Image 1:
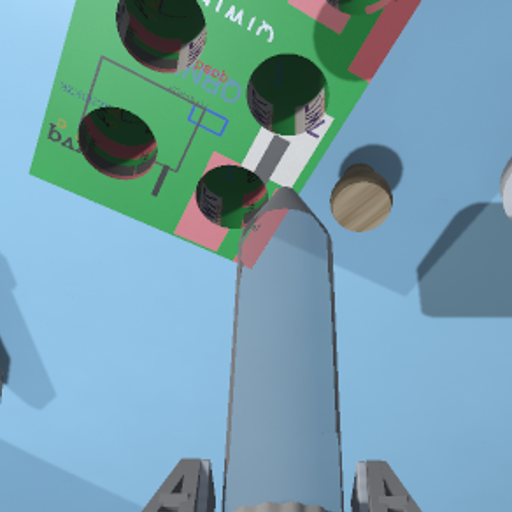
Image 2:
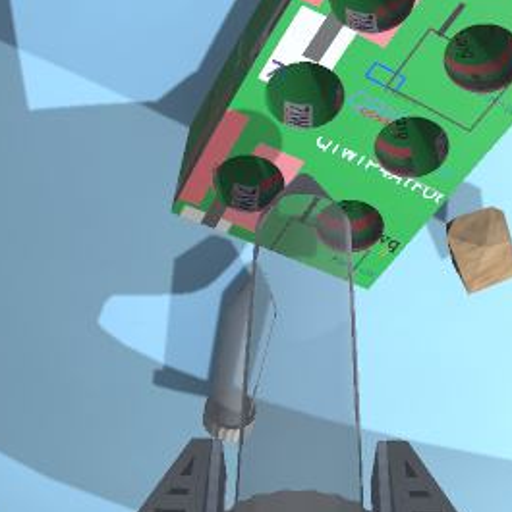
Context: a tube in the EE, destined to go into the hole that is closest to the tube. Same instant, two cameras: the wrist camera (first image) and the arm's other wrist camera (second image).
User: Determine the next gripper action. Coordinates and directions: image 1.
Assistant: It's lined up and straight, so guide it straight in.

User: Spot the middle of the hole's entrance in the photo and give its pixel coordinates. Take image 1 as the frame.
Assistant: (287, 96)

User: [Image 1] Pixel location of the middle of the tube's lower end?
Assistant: (286, 196)

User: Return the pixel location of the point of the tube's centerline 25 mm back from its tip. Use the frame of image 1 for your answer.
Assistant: (285, 268)

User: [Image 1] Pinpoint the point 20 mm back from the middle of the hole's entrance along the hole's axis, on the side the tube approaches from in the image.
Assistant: (287, 140)

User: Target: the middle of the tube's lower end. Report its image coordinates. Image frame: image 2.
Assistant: (303, 182)

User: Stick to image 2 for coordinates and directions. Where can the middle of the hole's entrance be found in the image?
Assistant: (304, 96)

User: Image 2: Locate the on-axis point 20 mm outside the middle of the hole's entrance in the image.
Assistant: (303, 133)

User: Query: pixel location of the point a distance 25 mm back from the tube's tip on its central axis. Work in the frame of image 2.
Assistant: (302, 250)

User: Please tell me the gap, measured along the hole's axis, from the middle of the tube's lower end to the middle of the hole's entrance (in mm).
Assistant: 42.2

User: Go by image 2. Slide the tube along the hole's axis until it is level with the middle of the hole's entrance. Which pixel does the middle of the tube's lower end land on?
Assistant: (305, 95)

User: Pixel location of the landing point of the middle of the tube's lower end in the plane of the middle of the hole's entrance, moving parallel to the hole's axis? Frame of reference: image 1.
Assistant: (287, 97)

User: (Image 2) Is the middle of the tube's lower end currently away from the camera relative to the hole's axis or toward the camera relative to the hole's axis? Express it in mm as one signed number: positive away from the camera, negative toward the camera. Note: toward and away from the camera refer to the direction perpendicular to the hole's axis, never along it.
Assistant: -0.3

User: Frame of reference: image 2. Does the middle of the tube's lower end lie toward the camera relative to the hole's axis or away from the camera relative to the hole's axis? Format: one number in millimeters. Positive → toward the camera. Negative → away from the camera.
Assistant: 0.3
